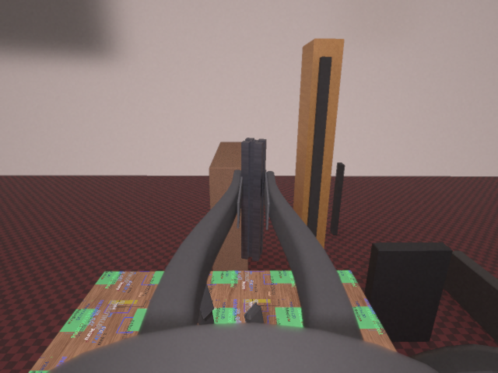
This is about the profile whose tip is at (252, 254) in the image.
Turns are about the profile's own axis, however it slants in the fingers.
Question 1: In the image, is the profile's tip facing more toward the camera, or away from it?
Away

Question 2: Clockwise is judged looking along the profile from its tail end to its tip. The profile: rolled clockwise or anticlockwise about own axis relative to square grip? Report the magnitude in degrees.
15° clockwise

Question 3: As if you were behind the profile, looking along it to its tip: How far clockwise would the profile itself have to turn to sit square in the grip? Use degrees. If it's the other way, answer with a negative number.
-15
